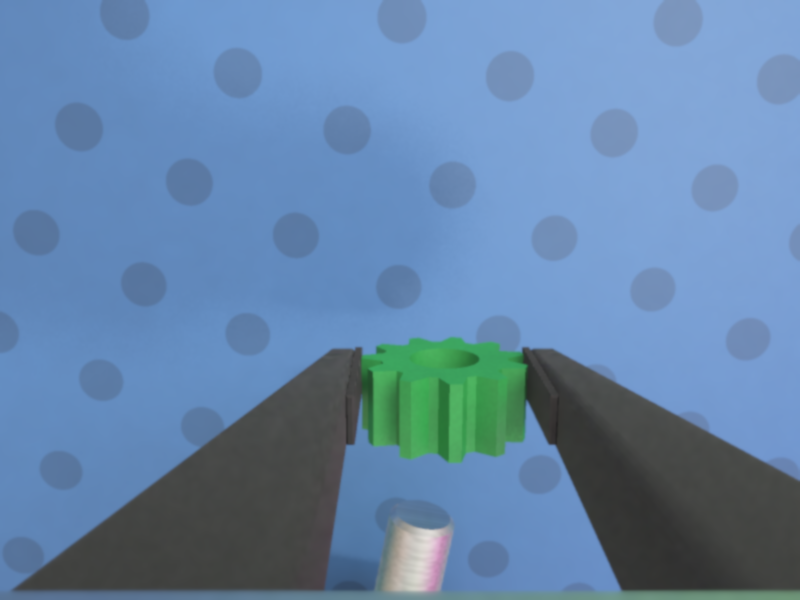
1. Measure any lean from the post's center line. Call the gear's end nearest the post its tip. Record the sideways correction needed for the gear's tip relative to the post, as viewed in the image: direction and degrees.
Left, 10°
